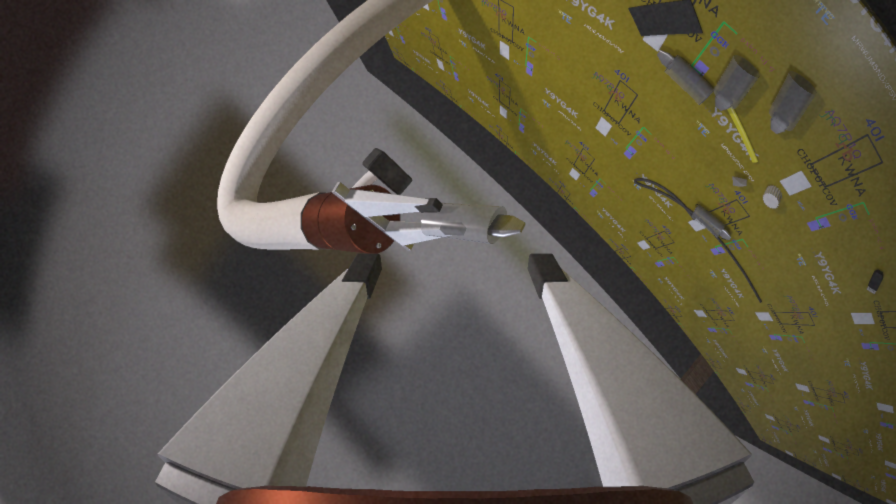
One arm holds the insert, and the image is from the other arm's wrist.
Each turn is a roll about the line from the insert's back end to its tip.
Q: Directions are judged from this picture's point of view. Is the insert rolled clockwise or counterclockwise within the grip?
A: clockwise
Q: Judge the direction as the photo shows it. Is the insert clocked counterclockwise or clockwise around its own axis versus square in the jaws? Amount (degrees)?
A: clockwise, 20.0 degrees
